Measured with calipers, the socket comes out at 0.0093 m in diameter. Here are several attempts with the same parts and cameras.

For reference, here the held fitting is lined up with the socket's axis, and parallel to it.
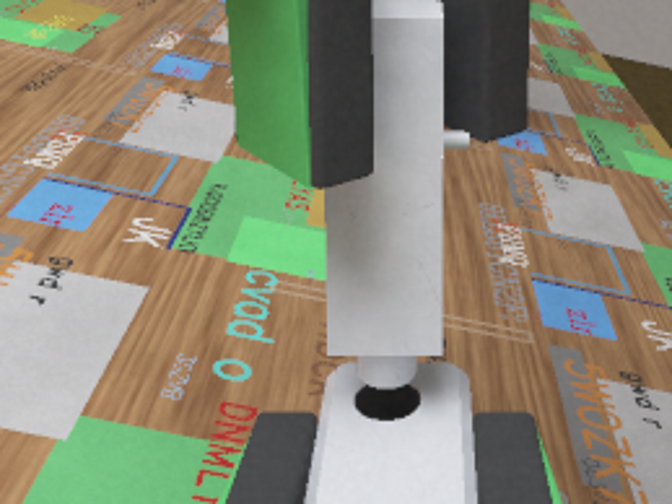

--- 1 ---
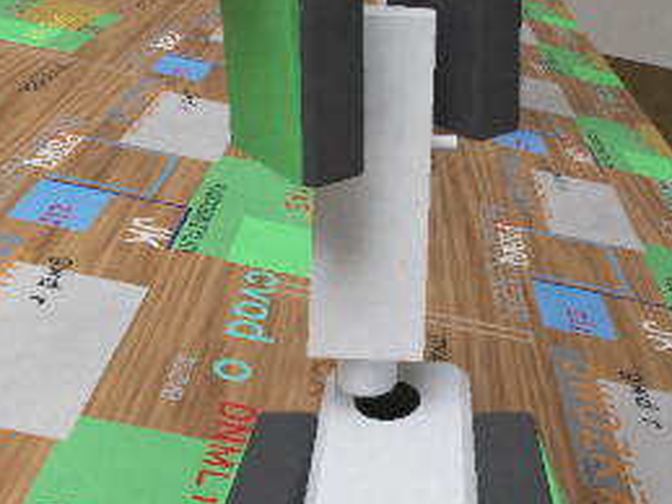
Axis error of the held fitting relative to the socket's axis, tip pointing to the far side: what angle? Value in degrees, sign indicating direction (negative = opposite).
-6
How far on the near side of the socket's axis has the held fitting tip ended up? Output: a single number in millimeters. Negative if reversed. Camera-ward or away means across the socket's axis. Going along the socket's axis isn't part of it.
0.9
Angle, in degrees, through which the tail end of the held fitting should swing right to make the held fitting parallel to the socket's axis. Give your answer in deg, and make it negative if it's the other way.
-2
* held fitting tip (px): (366, 382)
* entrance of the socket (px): (387, 399)

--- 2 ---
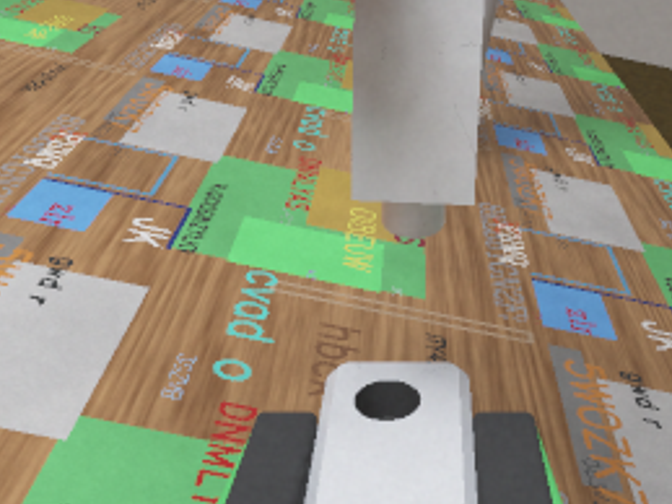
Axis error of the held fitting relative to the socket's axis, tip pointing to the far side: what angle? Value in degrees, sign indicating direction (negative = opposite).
5
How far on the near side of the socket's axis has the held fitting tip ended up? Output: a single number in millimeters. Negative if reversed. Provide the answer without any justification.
4.6
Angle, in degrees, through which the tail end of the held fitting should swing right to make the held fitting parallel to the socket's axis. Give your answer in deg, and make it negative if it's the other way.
-2
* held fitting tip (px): (412, 222)
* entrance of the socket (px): (387, 399)

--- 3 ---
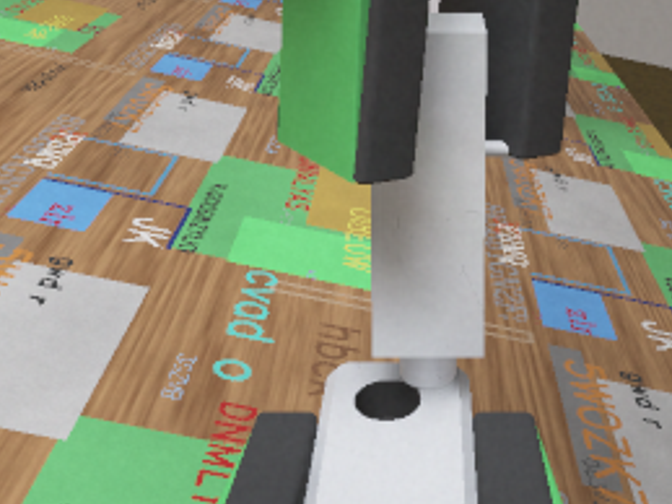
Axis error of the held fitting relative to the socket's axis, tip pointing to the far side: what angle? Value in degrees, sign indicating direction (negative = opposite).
0
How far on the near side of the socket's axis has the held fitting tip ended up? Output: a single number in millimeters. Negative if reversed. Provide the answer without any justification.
-4.3
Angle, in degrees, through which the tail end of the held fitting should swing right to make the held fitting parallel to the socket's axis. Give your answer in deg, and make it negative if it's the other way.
0
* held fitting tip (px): (427, 372)
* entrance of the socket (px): (387, 399)

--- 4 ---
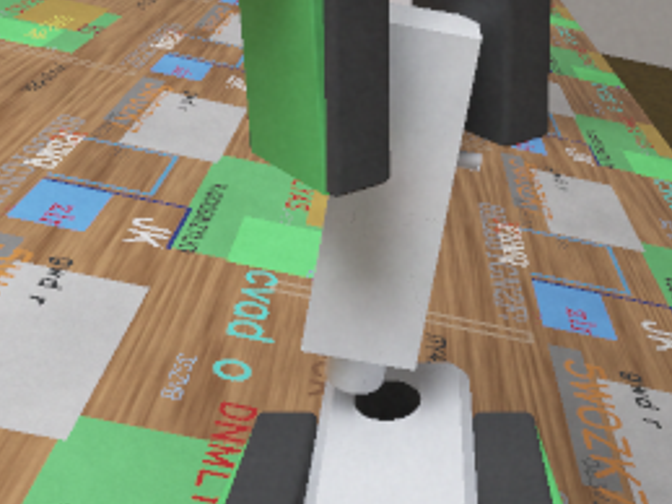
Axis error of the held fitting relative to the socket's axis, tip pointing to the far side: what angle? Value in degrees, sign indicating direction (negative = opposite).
1
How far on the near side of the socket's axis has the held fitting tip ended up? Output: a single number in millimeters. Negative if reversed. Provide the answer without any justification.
0.7
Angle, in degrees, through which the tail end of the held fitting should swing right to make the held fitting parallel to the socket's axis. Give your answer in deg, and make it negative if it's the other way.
-11
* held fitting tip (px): (353, 376)
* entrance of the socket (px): (387, 399)

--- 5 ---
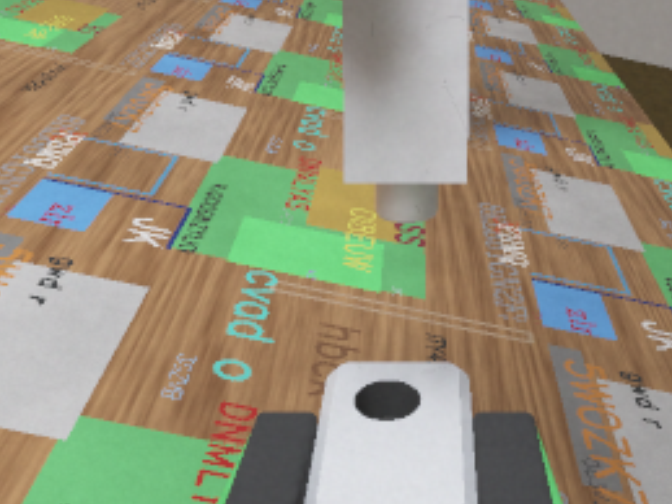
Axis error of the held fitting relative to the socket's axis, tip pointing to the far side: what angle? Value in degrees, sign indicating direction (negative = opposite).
-1
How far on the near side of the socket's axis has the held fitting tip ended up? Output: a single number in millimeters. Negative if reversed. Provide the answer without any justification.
4.7
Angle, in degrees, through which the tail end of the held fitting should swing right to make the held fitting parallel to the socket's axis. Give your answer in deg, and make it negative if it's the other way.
0
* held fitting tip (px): (406, 211)
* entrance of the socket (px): (387, 399)

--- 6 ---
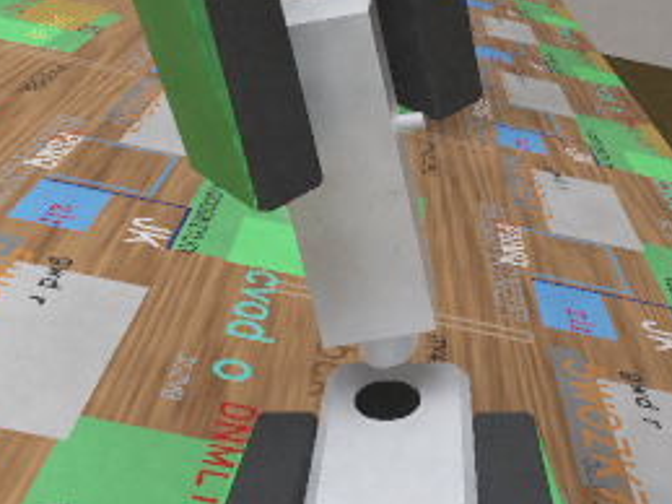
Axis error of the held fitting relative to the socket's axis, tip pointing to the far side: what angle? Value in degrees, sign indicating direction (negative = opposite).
7
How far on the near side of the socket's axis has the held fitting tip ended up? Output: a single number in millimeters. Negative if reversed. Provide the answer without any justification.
-1.3
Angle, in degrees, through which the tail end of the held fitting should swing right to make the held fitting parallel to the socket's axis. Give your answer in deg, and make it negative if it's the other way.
11
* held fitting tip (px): (389, 347)
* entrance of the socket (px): (387, 399)
